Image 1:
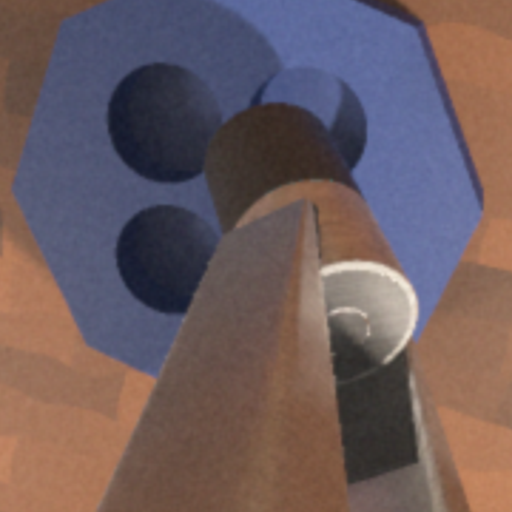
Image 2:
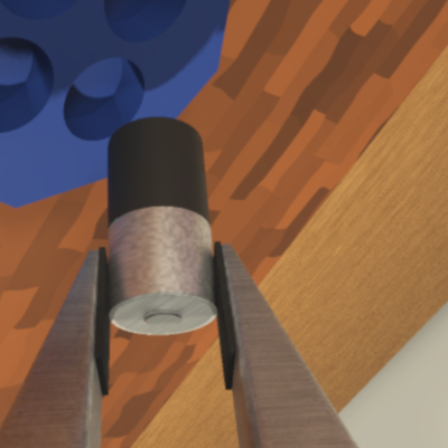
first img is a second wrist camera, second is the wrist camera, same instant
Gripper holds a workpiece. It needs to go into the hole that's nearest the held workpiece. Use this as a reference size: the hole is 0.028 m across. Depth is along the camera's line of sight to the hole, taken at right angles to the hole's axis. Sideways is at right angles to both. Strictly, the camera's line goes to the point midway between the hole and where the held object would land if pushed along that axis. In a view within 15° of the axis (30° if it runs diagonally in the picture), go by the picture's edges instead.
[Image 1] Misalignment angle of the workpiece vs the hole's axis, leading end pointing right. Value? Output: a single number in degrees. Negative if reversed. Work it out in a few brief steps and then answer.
Leading end at [269, 160]
50 mm back along its center line: [339, 329]
If it were straight, that would be at [192, 231]
The difference has a component of 134.1 px right
At about 6.5 px/mm, that's 134.1 / 6.5 = 20.6 mm
Its rear end leans asin(20.6 / 50) = 24° that way, so its leading end points left
Final answer: -24
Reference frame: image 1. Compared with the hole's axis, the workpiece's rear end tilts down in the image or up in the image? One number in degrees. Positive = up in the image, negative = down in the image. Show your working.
Leading end at [269, 160]
50 mm back along its center line: [339, 329]
If it were straight, that would be at [192, 231]
The difference has a component of 106.2 px down in the image
At about 6.27 px/mm, that's 106.2 / 6.27 = 16.9 mm
Its rear end leans asin(16.9 / 50) = 20° that way, so its leading end points up in the image
Final answer: -20
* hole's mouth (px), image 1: [305, 130]
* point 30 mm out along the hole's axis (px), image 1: [276, 157]
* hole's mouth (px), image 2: [105, 101]
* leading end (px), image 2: [155, 147]
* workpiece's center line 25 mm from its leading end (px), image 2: [158, 225]
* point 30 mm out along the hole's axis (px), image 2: [159, 156]
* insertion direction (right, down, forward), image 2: [-0.53, -0.65, 0.54]
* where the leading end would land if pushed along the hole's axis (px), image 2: [104, 95]
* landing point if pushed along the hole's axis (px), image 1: [297, 134]
